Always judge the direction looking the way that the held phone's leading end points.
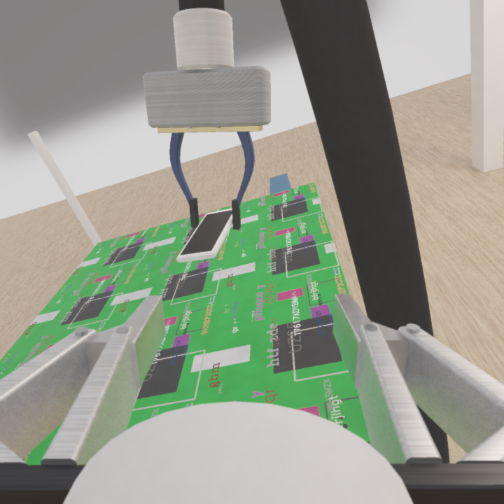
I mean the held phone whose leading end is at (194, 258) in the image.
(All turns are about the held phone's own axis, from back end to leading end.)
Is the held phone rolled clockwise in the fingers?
yes
